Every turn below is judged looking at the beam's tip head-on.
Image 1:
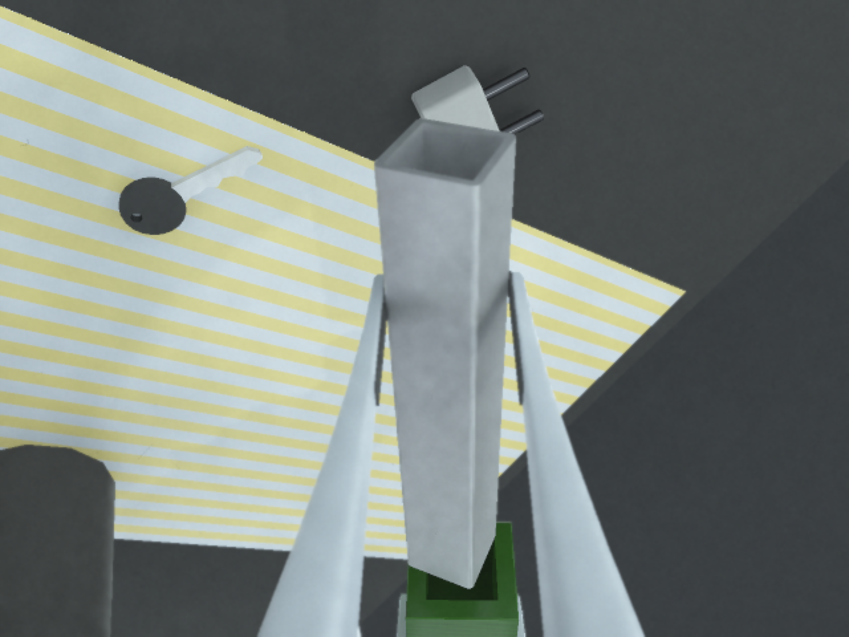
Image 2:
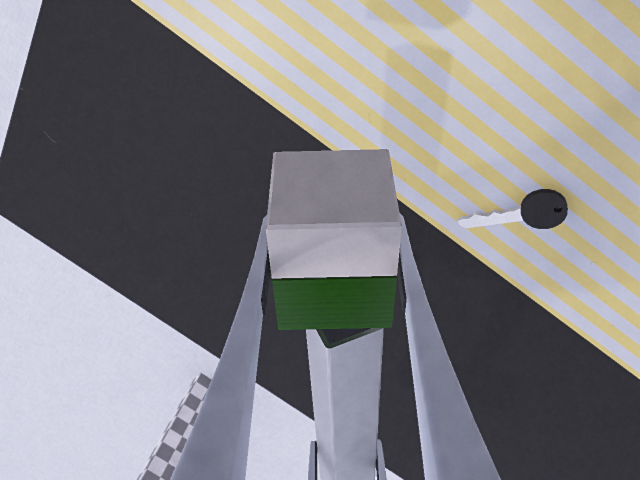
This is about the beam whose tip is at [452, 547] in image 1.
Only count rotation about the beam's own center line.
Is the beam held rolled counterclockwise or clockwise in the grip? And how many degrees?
23° counterclockwise
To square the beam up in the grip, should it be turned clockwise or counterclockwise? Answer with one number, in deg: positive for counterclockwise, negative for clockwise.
-23
